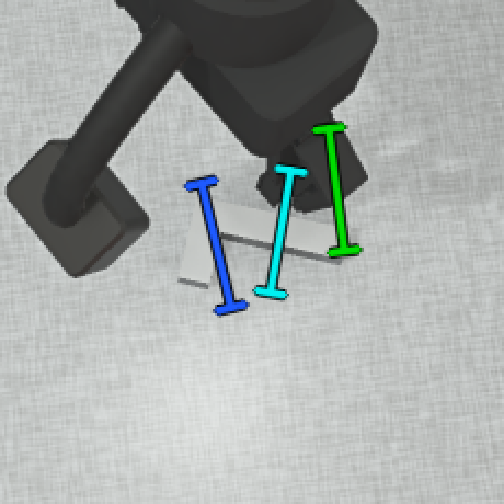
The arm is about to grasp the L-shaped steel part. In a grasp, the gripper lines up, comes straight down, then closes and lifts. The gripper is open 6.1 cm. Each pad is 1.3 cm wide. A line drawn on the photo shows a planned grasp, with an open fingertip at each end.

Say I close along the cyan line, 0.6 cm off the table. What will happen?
It's held firmly, and lifts cleanly.
